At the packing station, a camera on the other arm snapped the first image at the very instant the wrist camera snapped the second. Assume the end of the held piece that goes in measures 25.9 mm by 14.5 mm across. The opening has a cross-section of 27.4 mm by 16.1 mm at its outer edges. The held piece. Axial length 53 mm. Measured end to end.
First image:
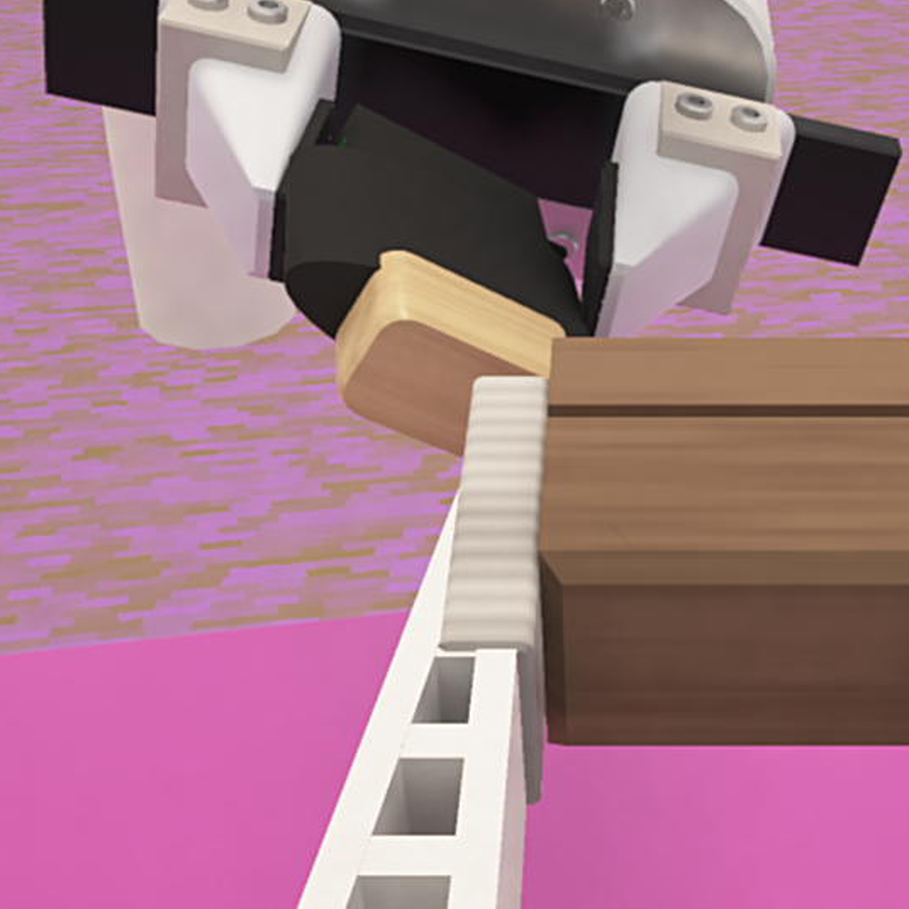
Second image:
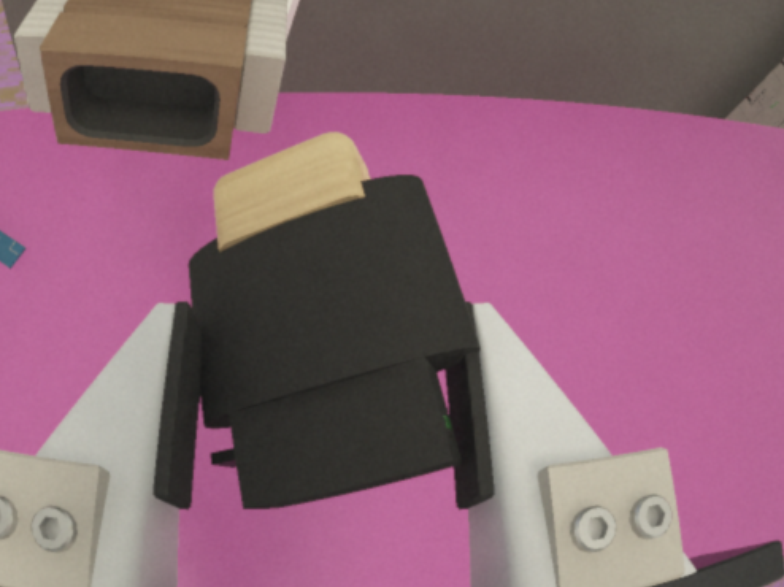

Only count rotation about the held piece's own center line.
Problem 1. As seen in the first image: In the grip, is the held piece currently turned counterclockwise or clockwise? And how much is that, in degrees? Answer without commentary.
clockwise, 21 deg
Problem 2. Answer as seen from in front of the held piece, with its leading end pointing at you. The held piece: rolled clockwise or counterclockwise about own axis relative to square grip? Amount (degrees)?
clockwise, 21 deg
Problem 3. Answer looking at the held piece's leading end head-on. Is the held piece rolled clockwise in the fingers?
yes
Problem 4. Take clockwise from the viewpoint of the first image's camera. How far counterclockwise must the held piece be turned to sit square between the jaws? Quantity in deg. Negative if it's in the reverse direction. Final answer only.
21
